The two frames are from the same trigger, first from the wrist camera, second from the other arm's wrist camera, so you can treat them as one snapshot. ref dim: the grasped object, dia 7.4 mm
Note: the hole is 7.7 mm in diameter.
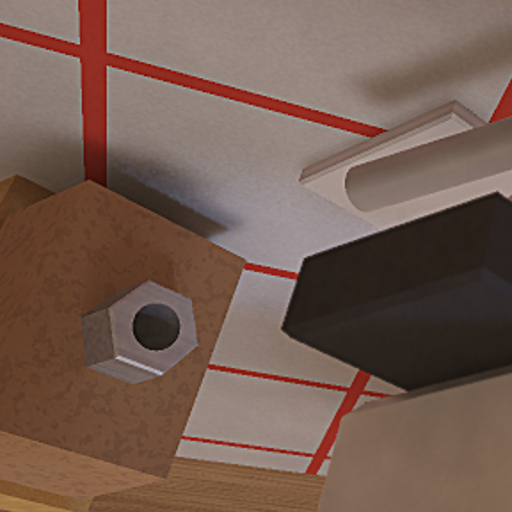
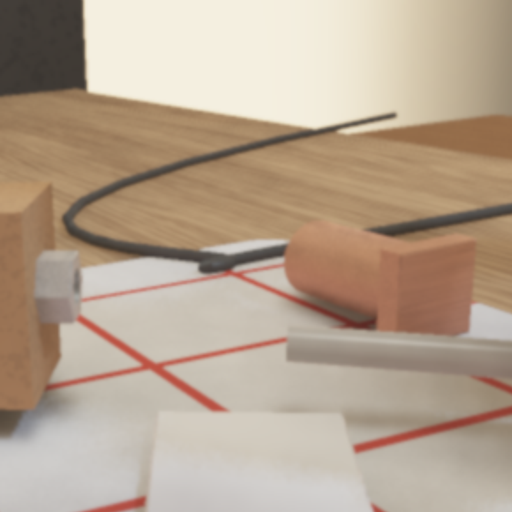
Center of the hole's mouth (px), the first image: [156, 326]
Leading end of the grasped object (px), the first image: [362, 188]
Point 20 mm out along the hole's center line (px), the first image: [241, 298]
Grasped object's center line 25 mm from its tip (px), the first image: [503, 145]
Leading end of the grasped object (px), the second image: [287, 343]
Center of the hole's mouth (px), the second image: [76, 286]
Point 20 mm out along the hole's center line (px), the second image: [174, 286]
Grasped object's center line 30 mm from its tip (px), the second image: [448, 355]
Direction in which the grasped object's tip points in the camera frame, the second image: [-0.95, -0.07, 0.31]
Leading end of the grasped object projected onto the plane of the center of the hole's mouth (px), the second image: [80, 340]
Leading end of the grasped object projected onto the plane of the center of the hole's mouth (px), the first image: [178, 256]

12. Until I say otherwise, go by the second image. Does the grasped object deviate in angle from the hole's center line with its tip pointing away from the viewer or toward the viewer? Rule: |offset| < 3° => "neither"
Away

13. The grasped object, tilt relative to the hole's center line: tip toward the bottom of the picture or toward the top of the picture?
Up

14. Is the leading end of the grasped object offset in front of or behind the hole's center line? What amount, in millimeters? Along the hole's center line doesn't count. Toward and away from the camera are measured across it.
Behind, 4.8 mm

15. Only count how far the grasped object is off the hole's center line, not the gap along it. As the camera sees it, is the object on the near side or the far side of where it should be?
the far side
